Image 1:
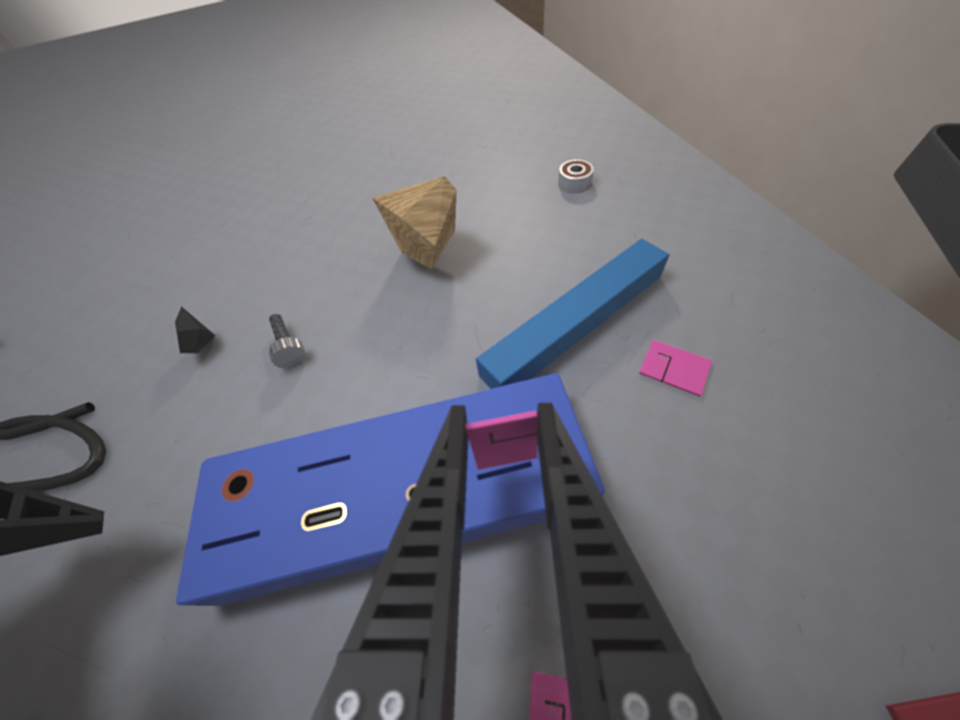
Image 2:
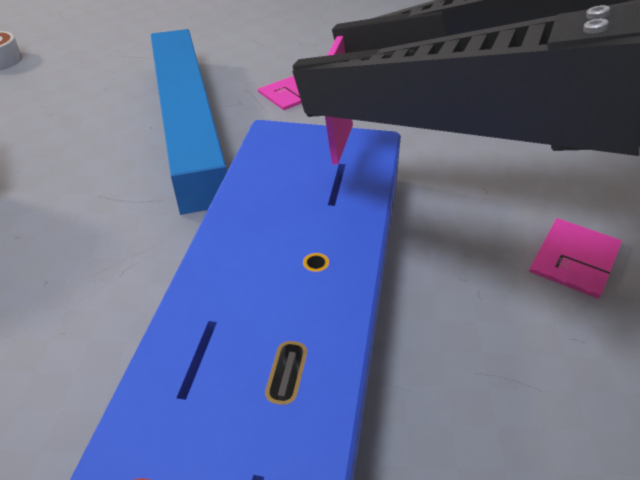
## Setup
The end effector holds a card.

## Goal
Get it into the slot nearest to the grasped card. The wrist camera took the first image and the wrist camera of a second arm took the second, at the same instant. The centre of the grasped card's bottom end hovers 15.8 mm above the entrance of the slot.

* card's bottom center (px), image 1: (507, 462)
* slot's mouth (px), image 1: (504, 470)
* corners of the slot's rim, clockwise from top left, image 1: (476, 474), (531, 460), (532, 466), (477, 480)
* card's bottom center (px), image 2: (342, 144)
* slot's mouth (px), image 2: (337, 183)
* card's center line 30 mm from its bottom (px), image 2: (332, 59)
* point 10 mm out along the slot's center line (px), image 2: (337, 160)
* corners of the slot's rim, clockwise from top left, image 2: (338, 163), (345, 164), (334, 206), (327, 205)
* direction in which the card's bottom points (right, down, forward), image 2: [0.13, 0.74, 0.66]
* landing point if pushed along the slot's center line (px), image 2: (342, 182)
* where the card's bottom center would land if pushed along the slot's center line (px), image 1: (508, 473)
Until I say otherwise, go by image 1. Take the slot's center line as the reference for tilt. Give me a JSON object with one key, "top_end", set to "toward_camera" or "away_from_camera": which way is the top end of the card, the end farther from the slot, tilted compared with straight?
{"top_end": "away_from_camera"}
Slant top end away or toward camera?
toward
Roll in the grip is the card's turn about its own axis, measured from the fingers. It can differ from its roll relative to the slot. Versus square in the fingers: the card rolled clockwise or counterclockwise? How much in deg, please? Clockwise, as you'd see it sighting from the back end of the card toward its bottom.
counterclockwise, 9°
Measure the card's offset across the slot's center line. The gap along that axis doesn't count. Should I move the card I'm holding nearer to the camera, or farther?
I should move it farther.
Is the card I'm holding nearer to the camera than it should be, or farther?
It's nearer than it should be.
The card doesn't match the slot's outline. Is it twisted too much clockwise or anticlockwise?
clockwise
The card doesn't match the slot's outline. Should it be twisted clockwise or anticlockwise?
anticlockwise
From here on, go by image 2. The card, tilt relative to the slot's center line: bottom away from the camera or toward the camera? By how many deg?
toward, 1°
